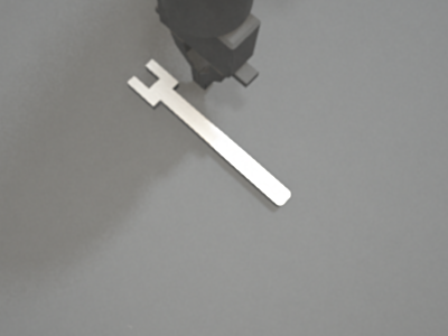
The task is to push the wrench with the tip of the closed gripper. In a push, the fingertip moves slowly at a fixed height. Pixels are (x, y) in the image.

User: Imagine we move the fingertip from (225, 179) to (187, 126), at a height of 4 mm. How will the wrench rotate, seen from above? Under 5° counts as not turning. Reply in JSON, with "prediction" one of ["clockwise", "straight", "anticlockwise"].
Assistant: {"prediction": "straight"}
